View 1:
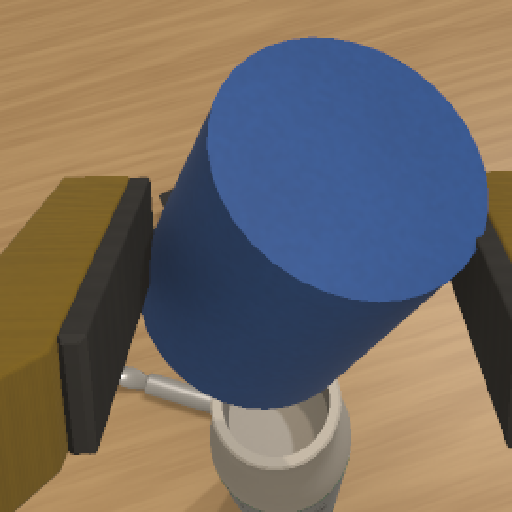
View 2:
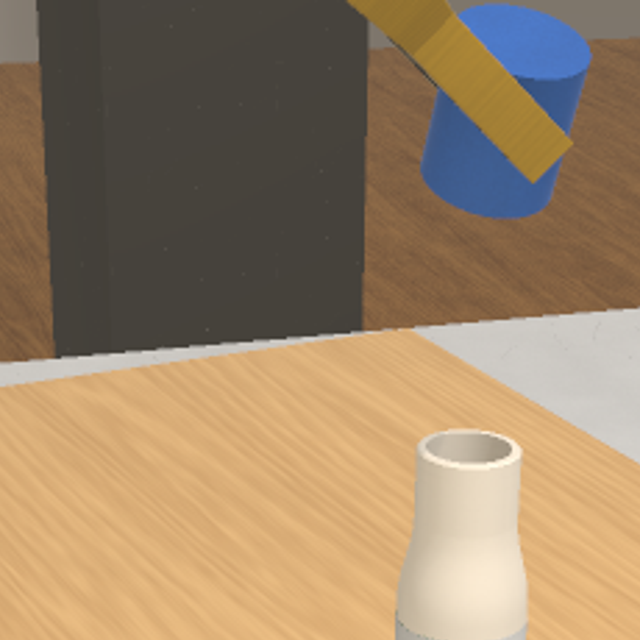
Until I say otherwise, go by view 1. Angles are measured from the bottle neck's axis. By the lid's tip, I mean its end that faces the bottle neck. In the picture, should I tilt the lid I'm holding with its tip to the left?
No

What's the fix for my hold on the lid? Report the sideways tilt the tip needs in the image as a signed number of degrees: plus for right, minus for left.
19°

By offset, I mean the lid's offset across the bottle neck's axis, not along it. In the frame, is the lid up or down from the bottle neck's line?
It's up from the line in the frame.

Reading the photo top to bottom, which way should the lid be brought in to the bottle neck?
Toward the bottom

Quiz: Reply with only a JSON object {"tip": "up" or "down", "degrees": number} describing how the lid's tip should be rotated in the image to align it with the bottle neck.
{"tip": "up", "degrees": 6}

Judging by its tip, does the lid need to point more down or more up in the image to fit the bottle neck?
up

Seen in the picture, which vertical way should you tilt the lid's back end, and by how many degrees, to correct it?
Down, 6°

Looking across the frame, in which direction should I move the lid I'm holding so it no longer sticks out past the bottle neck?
To the right.

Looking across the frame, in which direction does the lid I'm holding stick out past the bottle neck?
To the left.
